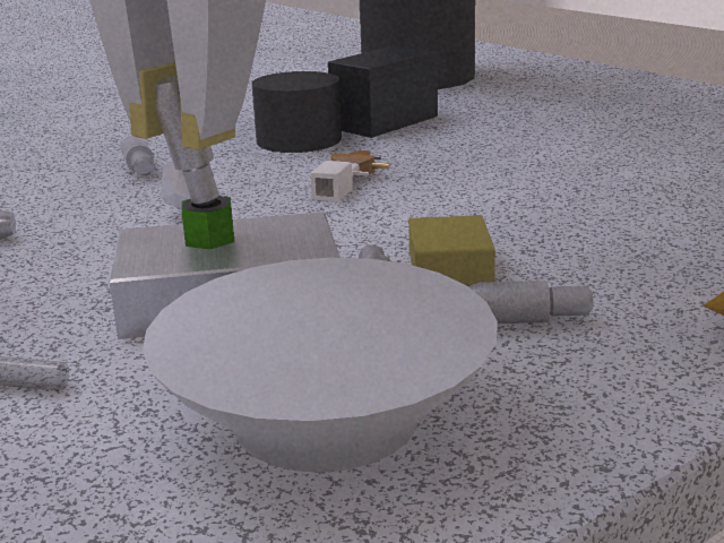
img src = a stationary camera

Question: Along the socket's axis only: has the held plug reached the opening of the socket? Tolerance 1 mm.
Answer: Yes
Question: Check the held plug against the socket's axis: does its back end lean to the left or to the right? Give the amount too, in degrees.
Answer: Left, 11 degrees
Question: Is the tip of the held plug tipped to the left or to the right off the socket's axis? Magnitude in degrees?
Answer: Right, 11 degrees
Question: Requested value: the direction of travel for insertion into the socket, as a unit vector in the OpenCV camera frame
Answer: [0.04, 0.92, 0.40]
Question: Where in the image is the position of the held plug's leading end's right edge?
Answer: (216, 198)
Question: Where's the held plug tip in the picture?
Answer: (206, 201)
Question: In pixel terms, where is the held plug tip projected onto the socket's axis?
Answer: (206, 201)
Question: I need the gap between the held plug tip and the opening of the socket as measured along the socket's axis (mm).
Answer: 0.8 mm
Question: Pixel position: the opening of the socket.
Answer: (206, 203)
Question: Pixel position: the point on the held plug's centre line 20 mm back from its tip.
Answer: (189, 145)
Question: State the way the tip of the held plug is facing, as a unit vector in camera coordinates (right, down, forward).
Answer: [0.22, 0.88, 0.41]
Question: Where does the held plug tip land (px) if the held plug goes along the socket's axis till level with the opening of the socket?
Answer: (206, 203)
